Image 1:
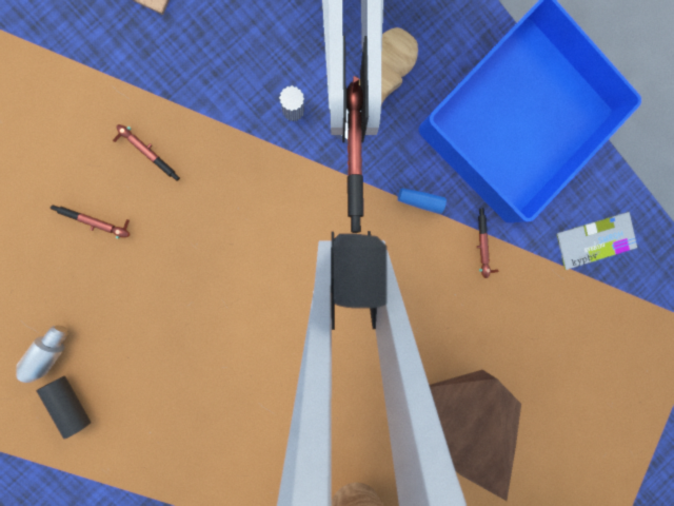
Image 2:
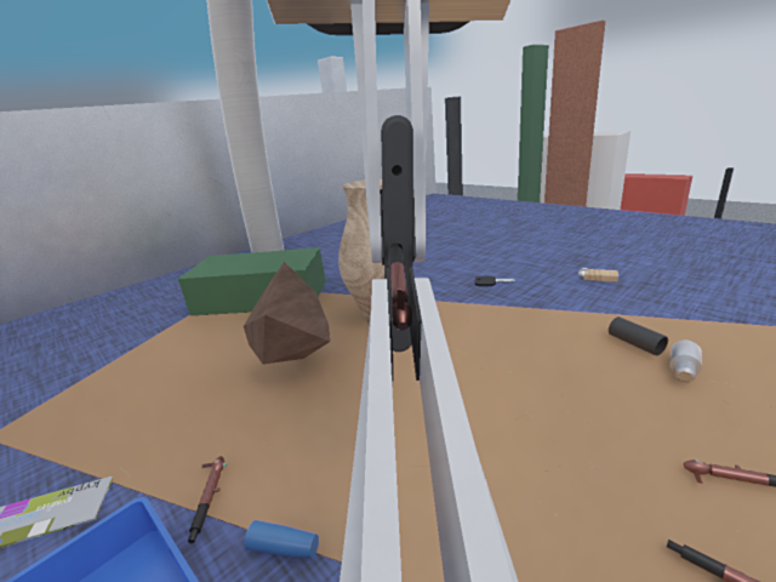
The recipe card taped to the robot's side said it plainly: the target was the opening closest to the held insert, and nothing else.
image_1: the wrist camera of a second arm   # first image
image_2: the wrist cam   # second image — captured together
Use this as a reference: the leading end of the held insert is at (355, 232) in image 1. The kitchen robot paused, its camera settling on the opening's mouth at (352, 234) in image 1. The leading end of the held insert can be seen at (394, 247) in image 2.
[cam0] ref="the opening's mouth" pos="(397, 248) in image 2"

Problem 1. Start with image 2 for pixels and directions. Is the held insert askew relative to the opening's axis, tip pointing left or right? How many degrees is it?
1° right
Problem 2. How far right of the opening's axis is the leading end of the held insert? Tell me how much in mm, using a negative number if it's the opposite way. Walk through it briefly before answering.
Tip at (394, 247), opening at (397, 248)
Gap along the axis ≈ 0.8 mm
Pushed straight in, it lands at (394, 246)
Its miss has a component of 2.7 px left
Scale that way ≈ 2.32 px/mm
Offset = 2.7 / 2.32 = 1.2 mm
Final answer: -1.2
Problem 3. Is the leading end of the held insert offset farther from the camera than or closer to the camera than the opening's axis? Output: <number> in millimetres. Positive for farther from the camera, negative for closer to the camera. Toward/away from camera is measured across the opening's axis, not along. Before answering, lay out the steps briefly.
Image 2: tip at (394, 247), opening at (397, 248)
Image 1: tip at (355, 232), opening at (352, 234)
Let g be the gap along the axis, d the offset away from image 2's camera, and s the offset to the right in image 2
s ≈ -1.2 mm
In image 2 it looks -0.7 mm out along the axis: 0.29 g + 0.96 d + 0.01 s = -0.7
In image 1 it looks 0.8 mm out along the axis: 1.0 g + 0.01 d = 0.8
Solving: g = 0.8 mm, d = -1.0 mm
Final answer: -1.0
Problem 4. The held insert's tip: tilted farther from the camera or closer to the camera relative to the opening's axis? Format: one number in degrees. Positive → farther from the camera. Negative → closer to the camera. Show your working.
If it were straight, the held insert would be seen about 17° from end-on
It's seen about 25° from end-on
Its tail end leans 25 - 17 = 8° farther from the camera, so its tip points closer to the camera
Final answer: -8
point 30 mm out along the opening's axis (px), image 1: (351, 152)
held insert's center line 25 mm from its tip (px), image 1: (355, 166)
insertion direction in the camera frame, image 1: [0.01, 1.00, 0.06]
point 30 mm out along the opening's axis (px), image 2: (401, 272)
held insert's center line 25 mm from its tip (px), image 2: (397, 275)
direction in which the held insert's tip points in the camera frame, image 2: [-0.03, -0.52, 0.85]
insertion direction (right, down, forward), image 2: [-0.03, -0.39, 0.92]
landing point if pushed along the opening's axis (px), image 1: (355, 234)
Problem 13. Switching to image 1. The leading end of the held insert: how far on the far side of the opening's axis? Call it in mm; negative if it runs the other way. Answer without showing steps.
-0.7
